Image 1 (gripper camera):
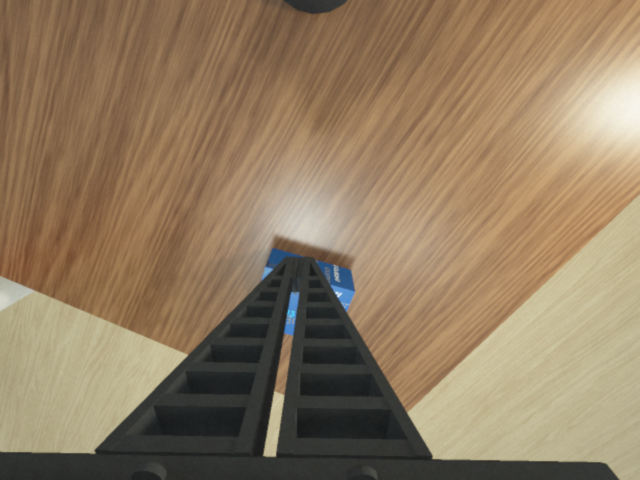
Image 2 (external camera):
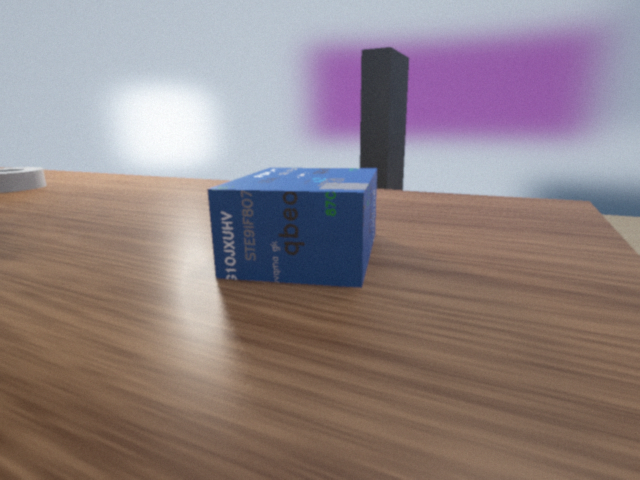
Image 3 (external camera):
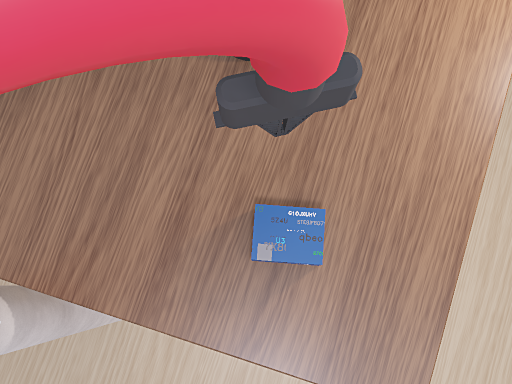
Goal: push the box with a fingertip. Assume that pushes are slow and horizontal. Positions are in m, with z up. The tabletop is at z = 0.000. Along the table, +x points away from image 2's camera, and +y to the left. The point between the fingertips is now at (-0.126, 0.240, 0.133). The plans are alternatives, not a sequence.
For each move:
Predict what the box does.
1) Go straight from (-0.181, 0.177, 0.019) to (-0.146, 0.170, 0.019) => It slides, and turns clockwise by about 15° (seen from above).
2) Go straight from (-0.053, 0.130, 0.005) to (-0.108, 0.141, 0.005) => It slides along with almost no turn.
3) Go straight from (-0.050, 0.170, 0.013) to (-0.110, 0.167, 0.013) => It slides, and turns counterclockwise by about 25° (seen from above).
